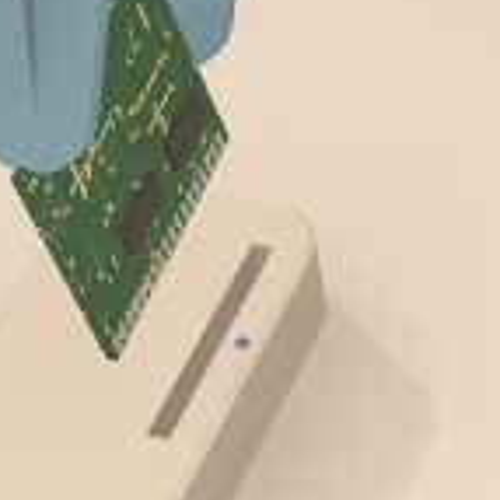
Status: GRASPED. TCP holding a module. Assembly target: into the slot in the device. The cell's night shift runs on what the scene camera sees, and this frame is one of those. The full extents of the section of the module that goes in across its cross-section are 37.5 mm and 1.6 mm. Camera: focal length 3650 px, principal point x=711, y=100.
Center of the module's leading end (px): x=170, y=247
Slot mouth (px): x=212, y=338
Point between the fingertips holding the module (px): x=105, y=115
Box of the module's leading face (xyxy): [107, 137, 230, 361]
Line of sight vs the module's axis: 40°
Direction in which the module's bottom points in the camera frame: [0.17, 0.60, 0.78]
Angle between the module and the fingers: 35°
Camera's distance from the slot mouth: 50.8 cm
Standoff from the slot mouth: 16.1 mm
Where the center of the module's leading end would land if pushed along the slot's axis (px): x=186, y=333
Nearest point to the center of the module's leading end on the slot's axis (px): x=195, y=252
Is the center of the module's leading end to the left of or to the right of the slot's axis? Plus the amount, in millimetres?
Left, 3.3 mm
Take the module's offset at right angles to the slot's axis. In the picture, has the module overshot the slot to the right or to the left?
It has overshot to the left.
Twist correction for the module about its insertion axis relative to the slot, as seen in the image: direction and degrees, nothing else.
counterclockwise 5°
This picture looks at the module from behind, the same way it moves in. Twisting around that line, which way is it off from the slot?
Clockwise.
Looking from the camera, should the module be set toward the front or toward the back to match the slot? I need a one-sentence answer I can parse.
It should be set toward the front.
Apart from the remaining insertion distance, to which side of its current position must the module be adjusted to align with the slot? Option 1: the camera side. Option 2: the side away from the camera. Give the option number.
1
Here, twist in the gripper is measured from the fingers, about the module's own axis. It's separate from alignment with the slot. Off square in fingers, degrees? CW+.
+6°
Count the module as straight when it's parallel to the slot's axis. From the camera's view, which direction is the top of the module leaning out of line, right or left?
Left
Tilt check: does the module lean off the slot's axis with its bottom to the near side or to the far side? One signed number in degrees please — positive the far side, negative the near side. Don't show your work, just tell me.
+10
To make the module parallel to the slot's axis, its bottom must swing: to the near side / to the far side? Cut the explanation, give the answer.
Near side
